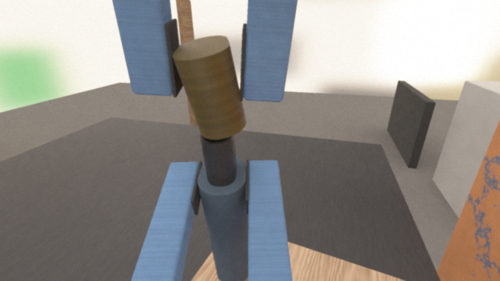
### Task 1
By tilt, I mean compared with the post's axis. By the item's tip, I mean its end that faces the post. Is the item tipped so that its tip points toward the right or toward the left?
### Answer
Its tip points toward the right.
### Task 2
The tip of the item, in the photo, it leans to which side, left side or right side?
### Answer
right
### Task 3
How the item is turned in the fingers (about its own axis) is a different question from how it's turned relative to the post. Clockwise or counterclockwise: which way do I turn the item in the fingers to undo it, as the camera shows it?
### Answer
clockwise
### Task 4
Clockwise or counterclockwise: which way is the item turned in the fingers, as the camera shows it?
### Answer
counterclockwise
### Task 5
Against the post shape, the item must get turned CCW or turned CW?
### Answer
CW
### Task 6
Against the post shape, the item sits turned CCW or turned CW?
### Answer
CCW
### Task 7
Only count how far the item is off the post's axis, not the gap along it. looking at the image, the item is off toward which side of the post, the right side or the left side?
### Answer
the right side
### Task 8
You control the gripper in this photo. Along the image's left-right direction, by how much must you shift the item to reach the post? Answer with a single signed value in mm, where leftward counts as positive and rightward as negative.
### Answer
+2 mm
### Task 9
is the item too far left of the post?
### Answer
no
